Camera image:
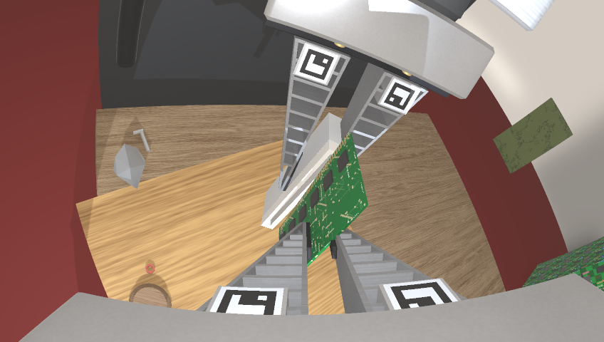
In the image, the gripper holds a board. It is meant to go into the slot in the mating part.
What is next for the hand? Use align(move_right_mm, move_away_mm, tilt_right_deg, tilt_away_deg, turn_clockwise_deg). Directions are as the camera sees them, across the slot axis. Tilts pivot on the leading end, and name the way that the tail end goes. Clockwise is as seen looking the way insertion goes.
align(-8.2, 18.2, -4, 7, 2)

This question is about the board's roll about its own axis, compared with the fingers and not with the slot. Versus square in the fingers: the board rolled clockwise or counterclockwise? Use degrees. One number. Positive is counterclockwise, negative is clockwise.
-27.5
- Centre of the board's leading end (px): [310, 187]
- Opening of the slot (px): [295, 196]
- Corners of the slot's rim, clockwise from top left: [330, 155], [334, 157], [270, 225], [266, 224]
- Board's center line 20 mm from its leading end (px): [311, 214]
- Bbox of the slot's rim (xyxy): [266, 155, 334, 225]
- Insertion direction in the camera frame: [0.06, -0.75, 0.66]
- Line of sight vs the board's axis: 45.3 degrees
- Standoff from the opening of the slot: 6.0 mm
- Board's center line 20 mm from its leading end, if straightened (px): [308, 217]
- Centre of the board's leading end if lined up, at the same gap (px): [294, 204]
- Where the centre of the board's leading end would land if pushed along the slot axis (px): [310, 179]
